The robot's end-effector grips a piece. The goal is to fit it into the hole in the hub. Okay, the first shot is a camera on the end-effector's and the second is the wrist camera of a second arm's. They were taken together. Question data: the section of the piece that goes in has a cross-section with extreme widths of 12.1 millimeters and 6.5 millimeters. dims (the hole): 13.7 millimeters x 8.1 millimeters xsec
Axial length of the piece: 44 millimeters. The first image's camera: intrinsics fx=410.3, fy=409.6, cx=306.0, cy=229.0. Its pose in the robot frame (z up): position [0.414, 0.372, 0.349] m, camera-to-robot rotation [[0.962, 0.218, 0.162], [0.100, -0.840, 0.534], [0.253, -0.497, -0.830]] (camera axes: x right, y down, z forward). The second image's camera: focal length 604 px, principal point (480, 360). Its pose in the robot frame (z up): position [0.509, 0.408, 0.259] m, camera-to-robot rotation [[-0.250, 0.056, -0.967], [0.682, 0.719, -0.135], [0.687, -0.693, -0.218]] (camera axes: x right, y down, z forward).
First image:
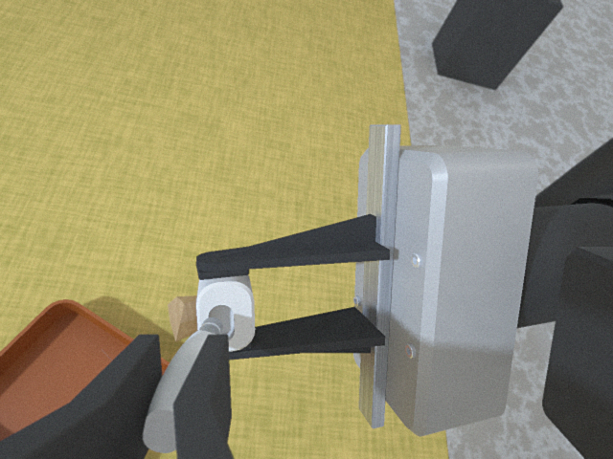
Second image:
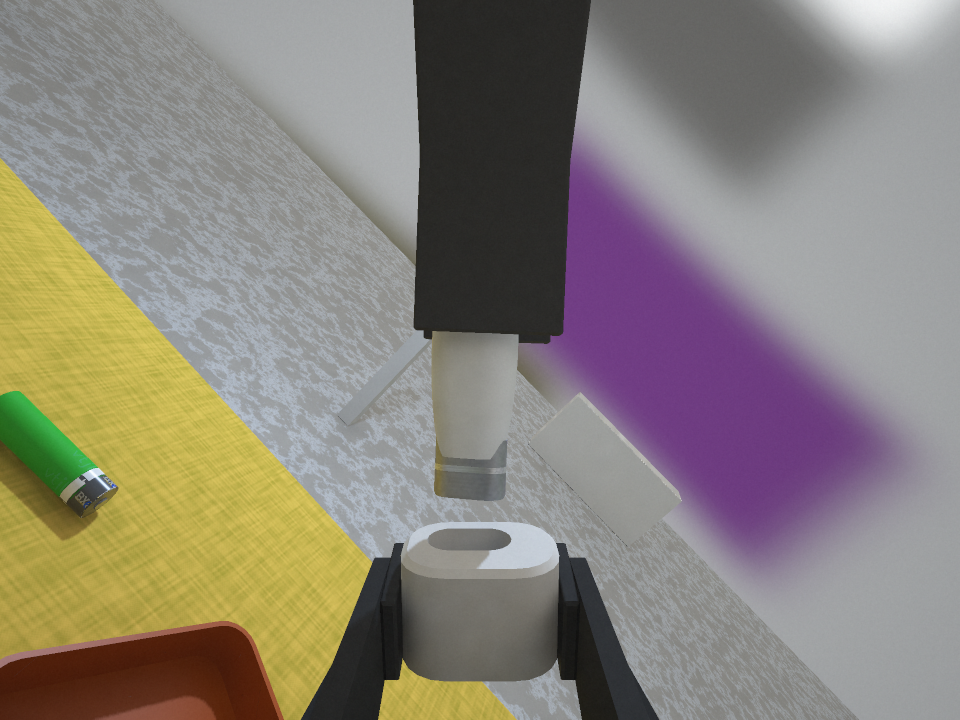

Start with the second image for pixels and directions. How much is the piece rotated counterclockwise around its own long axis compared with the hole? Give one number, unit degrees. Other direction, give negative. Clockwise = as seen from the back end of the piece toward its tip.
-14

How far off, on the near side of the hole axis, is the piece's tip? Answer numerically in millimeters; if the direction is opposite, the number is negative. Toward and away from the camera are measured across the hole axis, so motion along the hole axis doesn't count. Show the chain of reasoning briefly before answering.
The second image: tip at (469, 496), hole at (469, 538)
The first image: tip at (211, 334), hole at (221, 324)
Let g be the gap along the axis, d the offset away from the second image's camera, and s the offset to the right in the second image
s ≈ 0.0 mm
In the second image it looks 6.9 mm out along the axis: 0.9 g + 0.43 d = 6.9
In the first image it looks -3.1 mm across the axis (right is positive): -1.0 d - 0.06 s = -3.1
Solving: g = 6.2 mm, d = 3.1 mm
Answer: -3.1

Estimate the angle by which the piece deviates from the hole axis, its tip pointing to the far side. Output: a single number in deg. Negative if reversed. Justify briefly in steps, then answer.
If it were straight, the piece would be seen about 68° from end-on
It's seen about 80° from end-on
Its back end leans 80 - 68 = 12° to the far side, so its tip points to the near side
Answer: -12

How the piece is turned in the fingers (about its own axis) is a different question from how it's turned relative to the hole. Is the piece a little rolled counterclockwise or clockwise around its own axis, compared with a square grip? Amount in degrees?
clockwise, 14 degrees

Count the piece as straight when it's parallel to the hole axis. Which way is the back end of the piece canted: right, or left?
It's canted right.

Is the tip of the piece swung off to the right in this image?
No.
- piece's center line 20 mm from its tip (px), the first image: (194, 369)
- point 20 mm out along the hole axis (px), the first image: (221, 357)
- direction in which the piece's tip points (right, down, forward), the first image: [0.00, -0.21, 0.98]
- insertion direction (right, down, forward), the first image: [-0.20, -0.24, 0.95]
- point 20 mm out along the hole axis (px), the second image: (469, 419)
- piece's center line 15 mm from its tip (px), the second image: (472, 406)
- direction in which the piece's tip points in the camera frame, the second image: [-0.04, 1.00, -0.05]
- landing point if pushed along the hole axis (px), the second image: (469, 530)
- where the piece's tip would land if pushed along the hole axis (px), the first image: (211, 325)
